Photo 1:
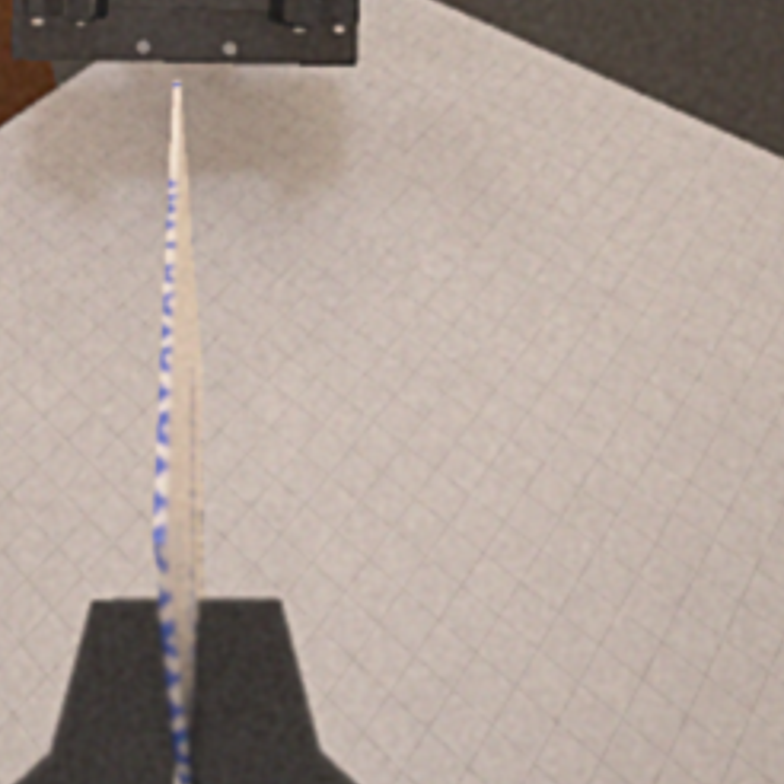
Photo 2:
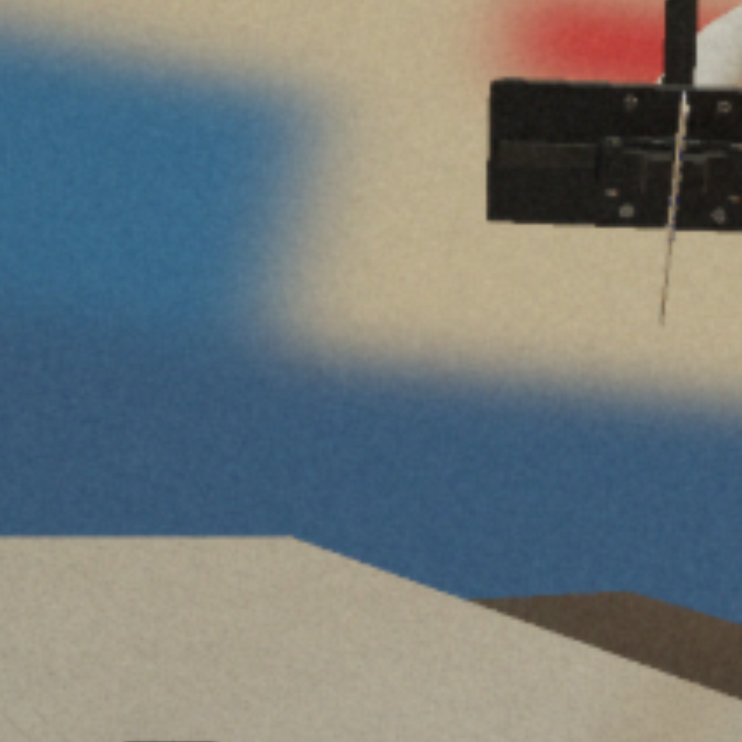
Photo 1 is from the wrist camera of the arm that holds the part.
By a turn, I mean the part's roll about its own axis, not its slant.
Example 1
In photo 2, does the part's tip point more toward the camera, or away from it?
Toward

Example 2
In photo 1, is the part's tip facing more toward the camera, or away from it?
Away

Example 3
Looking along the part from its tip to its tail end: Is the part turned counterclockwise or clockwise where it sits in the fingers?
Clockwise
